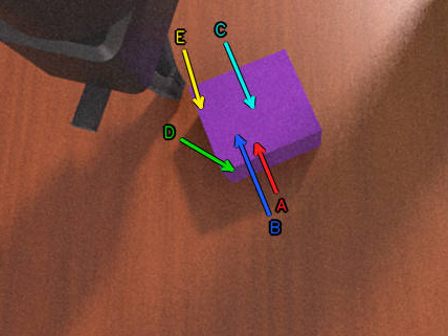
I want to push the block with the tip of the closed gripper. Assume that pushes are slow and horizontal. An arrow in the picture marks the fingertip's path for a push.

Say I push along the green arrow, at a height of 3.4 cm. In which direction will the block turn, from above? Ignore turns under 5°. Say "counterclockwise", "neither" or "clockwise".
counterclockwise

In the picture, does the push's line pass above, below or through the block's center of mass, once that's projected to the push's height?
Below it

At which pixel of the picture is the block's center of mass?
(258, 118)
